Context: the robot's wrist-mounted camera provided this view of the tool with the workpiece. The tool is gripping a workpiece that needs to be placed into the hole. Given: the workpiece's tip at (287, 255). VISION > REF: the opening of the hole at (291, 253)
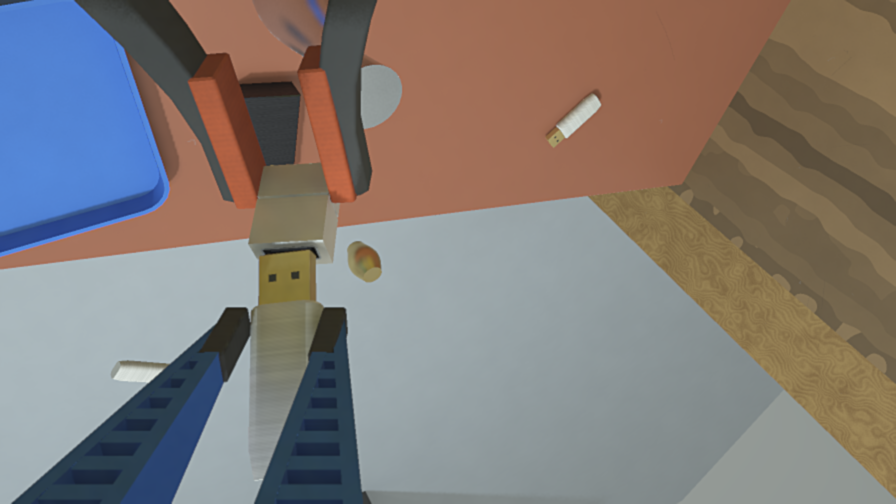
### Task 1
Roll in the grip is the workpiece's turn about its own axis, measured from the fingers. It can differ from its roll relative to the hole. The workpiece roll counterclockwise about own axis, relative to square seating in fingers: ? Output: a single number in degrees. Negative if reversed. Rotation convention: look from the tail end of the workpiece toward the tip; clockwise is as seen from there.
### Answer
7
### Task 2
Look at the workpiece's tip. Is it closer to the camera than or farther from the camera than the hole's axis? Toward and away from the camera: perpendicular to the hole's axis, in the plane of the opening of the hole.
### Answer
Closer
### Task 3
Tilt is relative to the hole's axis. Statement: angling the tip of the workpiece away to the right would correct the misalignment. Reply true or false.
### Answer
true
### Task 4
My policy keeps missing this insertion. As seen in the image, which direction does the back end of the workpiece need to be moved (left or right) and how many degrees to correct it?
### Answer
Left, 8 degrees
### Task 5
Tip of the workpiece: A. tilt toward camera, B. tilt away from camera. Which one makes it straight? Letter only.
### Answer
B
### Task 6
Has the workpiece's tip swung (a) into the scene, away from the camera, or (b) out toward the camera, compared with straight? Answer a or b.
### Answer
b
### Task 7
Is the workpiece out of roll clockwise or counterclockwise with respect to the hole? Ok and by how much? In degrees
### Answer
Counterclockwise, 3°
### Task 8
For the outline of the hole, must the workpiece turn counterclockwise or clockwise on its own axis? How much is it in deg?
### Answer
Clockwise, 3°
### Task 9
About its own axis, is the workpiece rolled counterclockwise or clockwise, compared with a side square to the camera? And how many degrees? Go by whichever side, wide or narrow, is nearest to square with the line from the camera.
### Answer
Counterclockwise, 20°
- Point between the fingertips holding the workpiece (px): (287, 320)
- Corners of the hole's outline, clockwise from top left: (261, 249), (314, 246), (320, 258), (268, 261)
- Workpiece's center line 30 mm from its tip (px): (287, 388)
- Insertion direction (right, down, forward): [0.00, -0.83, 0.56]
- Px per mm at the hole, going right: 4.4
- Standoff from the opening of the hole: 0.0019 m
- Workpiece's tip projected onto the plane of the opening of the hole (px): (288, 248)
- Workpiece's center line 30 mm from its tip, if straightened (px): (267, 378)
